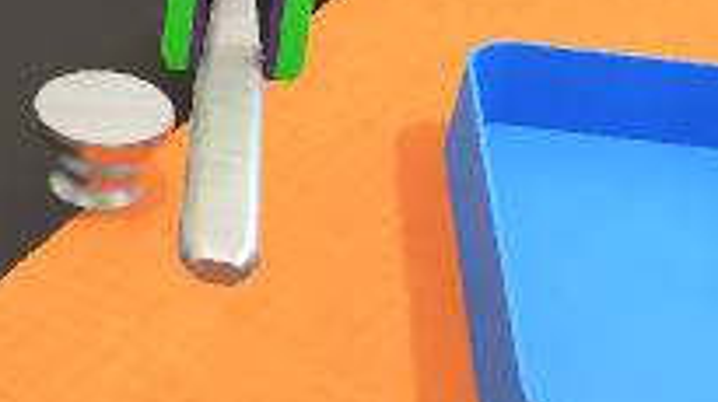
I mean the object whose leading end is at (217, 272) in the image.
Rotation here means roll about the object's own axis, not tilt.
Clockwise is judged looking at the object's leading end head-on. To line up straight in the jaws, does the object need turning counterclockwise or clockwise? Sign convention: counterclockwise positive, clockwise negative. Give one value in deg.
5

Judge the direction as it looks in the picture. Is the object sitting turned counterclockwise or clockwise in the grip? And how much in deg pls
5° clockwise
